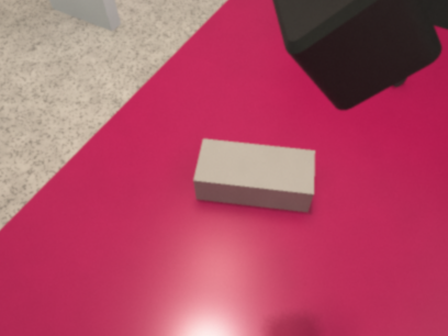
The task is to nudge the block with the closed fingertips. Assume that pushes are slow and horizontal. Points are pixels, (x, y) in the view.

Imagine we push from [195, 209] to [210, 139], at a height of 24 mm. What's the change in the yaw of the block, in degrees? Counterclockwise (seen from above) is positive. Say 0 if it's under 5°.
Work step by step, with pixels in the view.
In the view, it goes mostly up.
The center of mass is at [254, 175]. Projected to the push's height, it's at [255, 168].
The push's line passes left of the center of mass.
Pushing up, left of the center of mass, turns it clockwise.
Answer: -41
